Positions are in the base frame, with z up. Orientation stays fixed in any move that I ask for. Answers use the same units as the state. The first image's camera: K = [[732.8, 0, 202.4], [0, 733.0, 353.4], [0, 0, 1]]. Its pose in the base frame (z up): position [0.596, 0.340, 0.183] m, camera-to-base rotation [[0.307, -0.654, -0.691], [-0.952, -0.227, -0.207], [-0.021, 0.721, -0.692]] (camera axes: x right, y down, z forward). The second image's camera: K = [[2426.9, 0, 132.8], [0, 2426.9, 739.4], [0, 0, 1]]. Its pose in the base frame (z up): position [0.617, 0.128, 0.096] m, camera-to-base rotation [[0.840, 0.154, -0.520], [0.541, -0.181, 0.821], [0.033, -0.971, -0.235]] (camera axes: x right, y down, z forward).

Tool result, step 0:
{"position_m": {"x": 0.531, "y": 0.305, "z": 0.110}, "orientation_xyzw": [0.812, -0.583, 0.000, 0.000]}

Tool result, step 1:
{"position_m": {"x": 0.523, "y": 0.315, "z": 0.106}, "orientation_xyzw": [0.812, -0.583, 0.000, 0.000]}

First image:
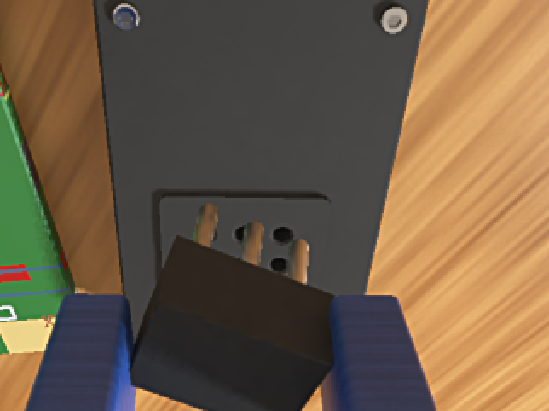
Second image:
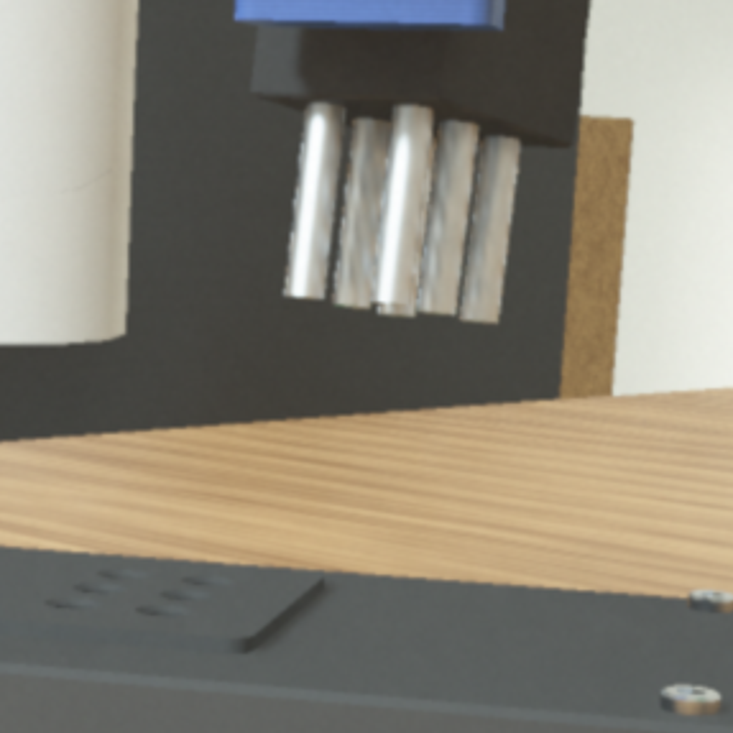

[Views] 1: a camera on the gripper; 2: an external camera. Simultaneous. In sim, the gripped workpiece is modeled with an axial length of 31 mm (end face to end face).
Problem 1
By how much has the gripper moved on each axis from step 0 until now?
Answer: {"x": -0.008, "y": 0.010, "z": -0.004}
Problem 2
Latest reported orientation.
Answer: [0.812, -0.583, 0.000, 0.000]
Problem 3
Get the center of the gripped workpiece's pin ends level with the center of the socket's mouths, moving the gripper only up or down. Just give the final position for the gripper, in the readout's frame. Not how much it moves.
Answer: {"x": 0.523, "y": 0.315, "z": 0.081}
